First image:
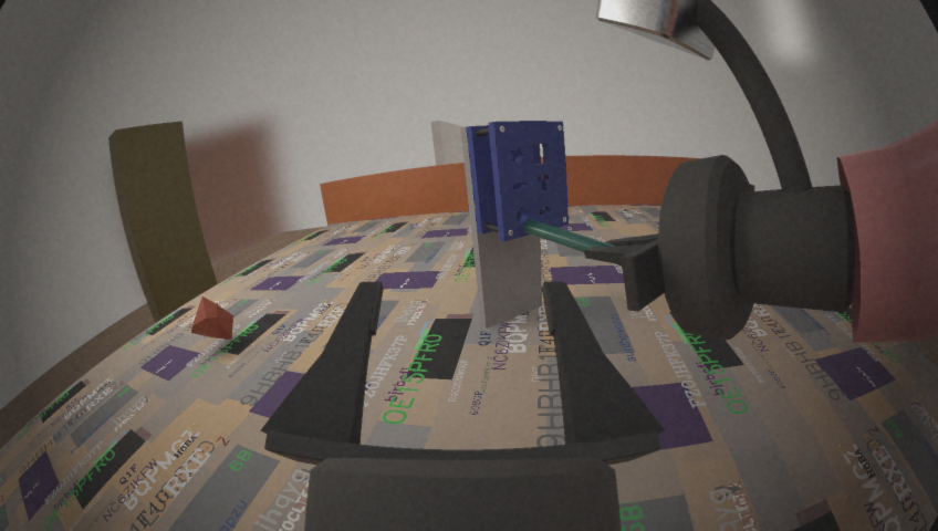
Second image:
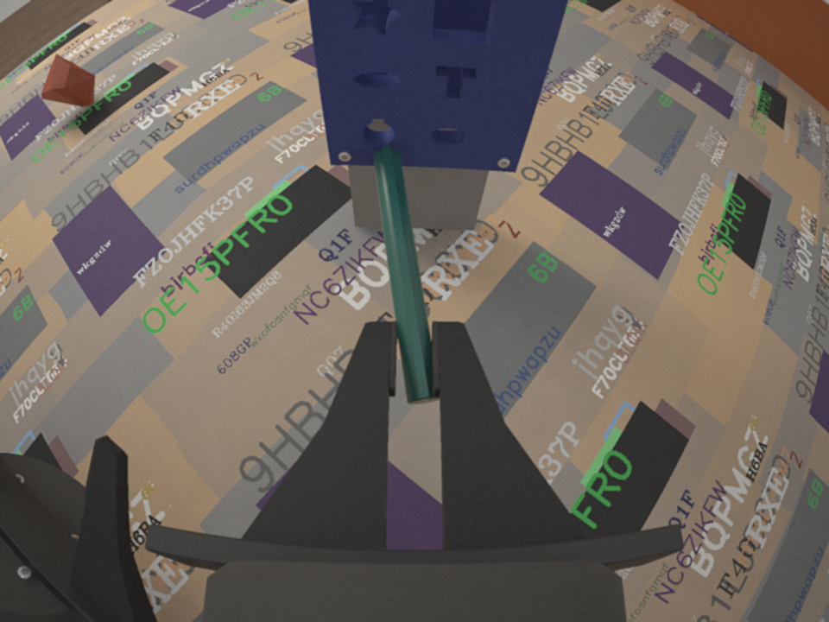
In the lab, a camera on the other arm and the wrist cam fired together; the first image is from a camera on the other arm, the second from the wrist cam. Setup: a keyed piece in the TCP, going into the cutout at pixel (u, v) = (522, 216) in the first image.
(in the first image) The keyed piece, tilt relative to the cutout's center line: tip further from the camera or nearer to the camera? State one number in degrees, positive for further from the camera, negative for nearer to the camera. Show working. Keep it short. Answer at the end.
If it were straight, the keyed piece would be seen about 40° from end-on
It's seen about 51° from end-on
Its rear end leans 51 - 40 = 11° further from the camera, so its tip points nearer to the camera
Answer: -11
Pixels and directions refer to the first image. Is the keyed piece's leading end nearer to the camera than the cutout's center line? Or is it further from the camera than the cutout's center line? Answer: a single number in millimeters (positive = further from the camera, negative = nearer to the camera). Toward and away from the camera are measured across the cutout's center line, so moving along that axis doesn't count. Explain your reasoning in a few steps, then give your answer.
The first image: tip at [527, 226], cutout at [522, 216]
The second image: tip at [386, 156], cutout at [378, 134]
Let g be the gap along the axis, d the offset away from the first image's camera, and s the offset downward in the first image
s ≈ 6.4 mm
In the first image it looks 5.1 mm out along the axis: 0.63 g + 0.78 d - 0.02 s = 5.1
In the second image it looks 3.2 mm across the axis (right is positive): 0.96 d - 0.28 s = 3.2
Solving: g = 1.9 mm, d = 5.2 mm
Answer: 5.2
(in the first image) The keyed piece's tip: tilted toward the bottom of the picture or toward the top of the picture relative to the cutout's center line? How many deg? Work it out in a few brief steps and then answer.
Tip at [527, 226]
50 mm back along its center line: [587, 246]
If it were straight, that would be at [579, 241]
The difference has a component of 3.4 px toward the bottom of the picture
At about 1.66 px/mm, that's 3.4 / 1.66 = 2.0 mm
Its rear end leans asin(2.0 / 50) = 2° that way, so its tip points toward the top of the picture
Answer: Up, 2°
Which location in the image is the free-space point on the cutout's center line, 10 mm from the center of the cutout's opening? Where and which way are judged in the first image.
[531, 218]
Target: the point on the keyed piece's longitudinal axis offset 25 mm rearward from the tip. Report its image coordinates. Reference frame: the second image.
[396, 222]
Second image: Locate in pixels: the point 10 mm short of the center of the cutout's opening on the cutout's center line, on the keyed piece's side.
[376, 156]
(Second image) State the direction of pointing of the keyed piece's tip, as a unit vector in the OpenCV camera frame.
[-0.15, -0.94, 0.31]
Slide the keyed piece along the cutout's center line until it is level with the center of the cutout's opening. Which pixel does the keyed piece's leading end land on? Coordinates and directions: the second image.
[387, 152]
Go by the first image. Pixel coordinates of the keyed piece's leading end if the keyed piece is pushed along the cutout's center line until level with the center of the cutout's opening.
[525, 226]
